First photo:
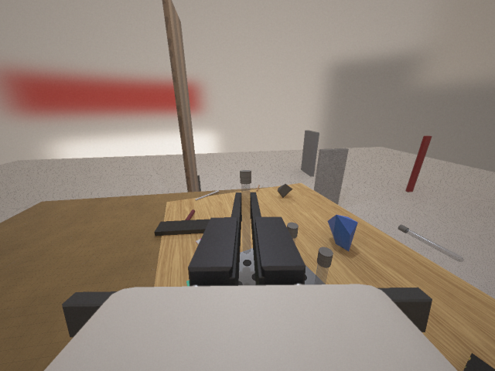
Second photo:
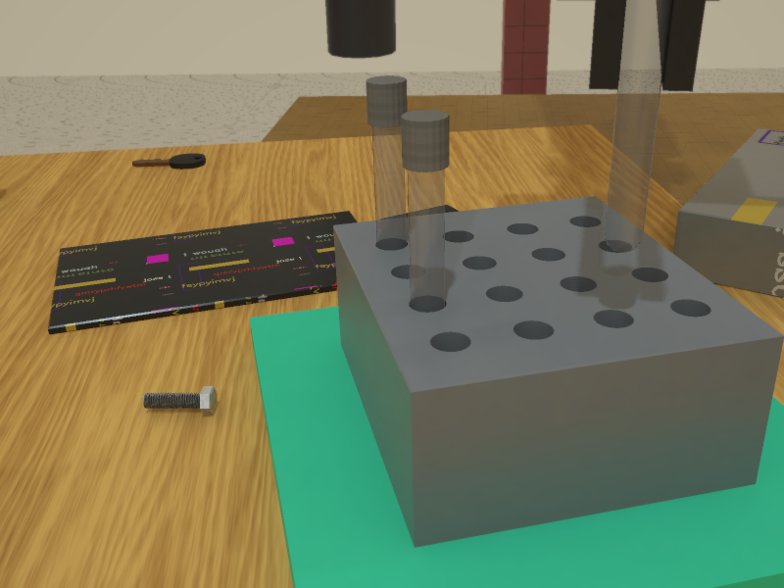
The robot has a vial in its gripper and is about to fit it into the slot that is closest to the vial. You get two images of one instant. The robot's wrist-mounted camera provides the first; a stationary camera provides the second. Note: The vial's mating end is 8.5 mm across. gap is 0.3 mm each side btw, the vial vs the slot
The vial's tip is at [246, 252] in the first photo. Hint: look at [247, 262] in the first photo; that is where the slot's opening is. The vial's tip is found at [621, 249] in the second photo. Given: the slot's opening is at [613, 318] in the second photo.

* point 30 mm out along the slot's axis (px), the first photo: [247, 239]
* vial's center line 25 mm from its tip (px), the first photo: [246, 230]
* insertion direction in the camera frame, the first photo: [0.01, 0.93, 0.36]
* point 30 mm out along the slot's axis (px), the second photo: [624, 197]
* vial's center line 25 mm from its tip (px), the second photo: [632, 149]
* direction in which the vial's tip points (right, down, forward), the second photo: [0.06, 0.81, 0.58]
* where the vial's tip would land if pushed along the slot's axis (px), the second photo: [615, 312]
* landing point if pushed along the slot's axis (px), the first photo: [246, 265]
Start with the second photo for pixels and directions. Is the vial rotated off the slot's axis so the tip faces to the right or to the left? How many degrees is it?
1° left
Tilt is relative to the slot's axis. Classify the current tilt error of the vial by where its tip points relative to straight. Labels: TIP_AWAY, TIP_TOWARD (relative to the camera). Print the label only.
TIP_AWAY
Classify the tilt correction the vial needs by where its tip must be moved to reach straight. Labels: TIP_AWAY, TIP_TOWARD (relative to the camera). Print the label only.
TIP_TOWARD
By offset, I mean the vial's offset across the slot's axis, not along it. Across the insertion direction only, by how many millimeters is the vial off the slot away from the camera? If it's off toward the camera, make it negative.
+3.3 mm
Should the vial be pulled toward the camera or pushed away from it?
pulled
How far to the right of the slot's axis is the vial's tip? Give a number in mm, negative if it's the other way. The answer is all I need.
0.4
